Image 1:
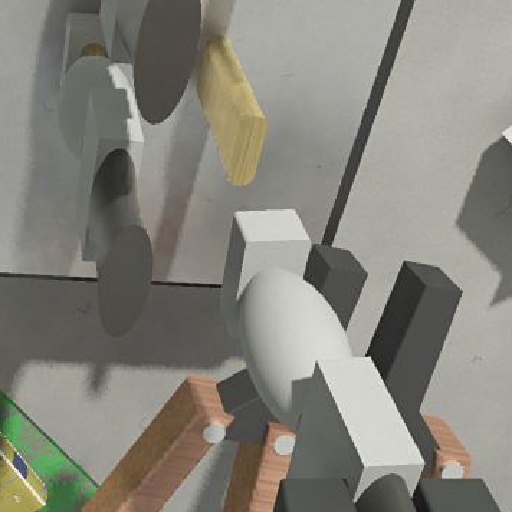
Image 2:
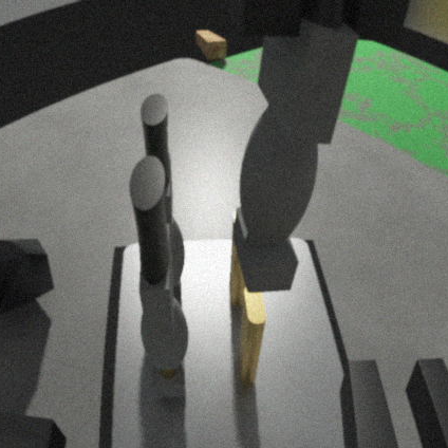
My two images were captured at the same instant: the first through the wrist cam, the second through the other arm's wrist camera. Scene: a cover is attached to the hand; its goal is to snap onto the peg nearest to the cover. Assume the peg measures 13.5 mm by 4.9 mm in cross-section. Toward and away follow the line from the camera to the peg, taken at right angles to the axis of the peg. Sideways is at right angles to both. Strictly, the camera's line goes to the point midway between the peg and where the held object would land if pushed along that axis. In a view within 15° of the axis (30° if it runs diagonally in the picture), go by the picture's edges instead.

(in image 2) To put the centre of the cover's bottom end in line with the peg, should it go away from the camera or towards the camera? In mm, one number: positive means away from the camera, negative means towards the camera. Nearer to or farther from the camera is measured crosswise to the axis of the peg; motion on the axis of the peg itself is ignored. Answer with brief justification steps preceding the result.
Image 2: leading end at [260, 261], peg at [255, 303]
Image 1: leading end at [255, 258], peg at [246, 152]
Let g be the gap along the axis, d the offset away from image 2's camera, and s the offset to the right in image 2
s ≈ -0.1 mm
In image 2 it looks 9.5 mm out along the axis: 0.63 g + 0.77 d = 9.5
In image 1 it looks 16.1 mm out along the axis: 0.51 g - 0.61 d + 0.61 s = 16.1
Solving: g = 23.5 mm, d = -6.9 mm
=> 6.9

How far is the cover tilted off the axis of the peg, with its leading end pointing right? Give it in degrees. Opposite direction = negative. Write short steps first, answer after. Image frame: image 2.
Leading end at [260, 261]
50 mm back along its center line: [303, 43]
If it were straight, that would be at [288, 41]
The difference has a component of 14.9 px right
At about 6.46 px/mm, that's 14.9 / 6.46 = 2.3 mm
Its tail end leans asin(2.3 / 50) = 3° that way, so its leading end points left
=> -3

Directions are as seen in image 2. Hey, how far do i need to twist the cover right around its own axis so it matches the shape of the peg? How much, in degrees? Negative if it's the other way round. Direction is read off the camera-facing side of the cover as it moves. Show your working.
Across its leading end, its midline runs from [239, 263] to [281, 260]
Matched to the peg, that would run from [238, 261] to [281, 261]
So it's rolled about 5° right
=> -5

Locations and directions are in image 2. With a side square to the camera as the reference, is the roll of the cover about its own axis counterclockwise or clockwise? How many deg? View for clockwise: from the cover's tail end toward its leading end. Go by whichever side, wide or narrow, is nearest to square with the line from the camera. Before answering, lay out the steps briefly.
Across its leading end, its midline runs from [239, 263] to [281, 260]
Square to the camera, that would run from [239, 257] to [281, 266]
So it's rolled about 21° counterclockwise
=> 21° counterclockwise

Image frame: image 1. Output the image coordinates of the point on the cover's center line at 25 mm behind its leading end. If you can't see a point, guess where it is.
[298, 359]

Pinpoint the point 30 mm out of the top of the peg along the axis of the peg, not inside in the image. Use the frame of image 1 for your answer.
[285, 247]

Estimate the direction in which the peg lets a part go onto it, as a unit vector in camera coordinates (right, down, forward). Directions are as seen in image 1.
[-0.03, -0.66, 0.75]

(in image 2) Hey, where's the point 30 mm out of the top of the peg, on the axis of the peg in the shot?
[266, 220]

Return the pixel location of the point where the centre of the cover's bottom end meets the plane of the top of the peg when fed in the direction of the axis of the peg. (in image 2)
[252, 323]

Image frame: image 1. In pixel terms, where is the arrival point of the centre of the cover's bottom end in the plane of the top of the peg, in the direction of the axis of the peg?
[229, 185]
